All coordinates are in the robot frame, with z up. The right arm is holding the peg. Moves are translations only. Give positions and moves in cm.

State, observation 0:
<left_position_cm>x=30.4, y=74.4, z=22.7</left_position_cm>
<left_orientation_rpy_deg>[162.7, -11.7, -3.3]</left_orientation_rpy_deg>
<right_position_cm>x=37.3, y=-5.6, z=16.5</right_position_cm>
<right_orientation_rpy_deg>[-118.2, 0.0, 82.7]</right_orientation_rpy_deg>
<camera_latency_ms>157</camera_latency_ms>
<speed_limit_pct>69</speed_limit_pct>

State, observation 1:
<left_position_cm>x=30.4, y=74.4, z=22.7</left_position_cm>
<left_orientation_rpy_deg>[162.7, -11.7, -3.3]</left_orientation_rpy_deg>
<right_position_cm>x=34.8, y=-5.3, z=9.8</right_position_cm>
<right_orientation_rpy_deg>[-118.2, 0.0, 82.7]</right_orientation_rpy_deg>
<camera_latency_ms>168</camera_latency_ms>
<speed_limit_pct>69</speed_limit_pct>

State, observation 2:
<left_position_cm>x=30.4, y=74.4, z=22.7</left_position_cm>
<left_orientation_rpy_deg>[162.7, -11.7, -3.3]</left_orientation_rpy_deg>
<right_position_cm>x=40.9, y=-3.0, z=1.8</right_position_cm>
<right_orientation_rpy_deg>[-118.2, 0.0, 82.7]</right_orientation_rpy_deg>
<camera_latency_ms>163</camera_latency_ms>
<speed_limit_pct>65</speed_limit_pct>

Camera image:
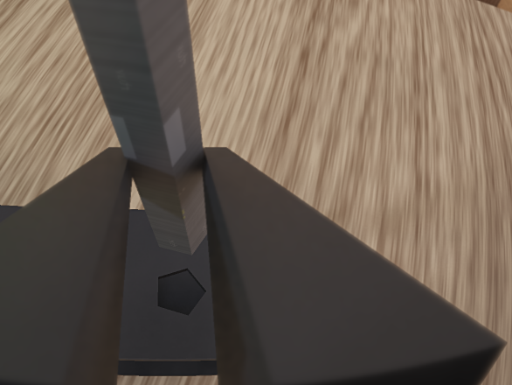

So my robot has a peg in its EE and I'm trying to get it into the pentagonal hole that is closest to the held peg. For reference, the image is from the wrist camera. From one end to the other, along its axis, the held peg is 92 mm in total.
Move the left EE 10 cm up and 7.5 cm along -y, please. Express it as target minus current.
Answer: x=0.0, y=-7.5, z=10.0
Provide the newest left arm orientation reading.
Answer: [162.7, -11.7, -3.3]
